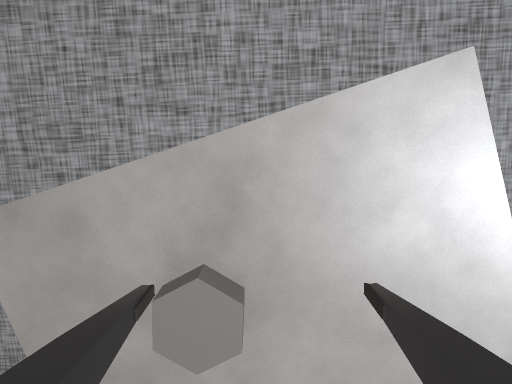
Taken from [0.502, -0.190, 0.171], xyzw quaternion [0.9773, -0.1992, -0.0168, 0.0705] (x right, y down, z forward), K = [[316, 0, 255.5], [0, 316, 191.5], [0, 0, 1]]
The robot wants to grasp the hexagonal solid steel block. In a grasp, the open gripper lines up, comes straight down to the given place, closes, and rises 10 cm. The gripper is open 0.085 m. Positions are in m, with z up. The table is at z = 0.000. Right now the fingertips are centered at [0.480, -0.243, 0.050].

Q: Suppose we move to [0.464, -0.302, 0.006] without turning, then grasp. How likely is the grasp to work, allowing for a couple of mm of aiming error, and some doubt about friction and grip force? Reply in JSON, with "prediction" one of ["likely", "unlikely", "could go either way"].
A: {"prediction": "unlikely"}
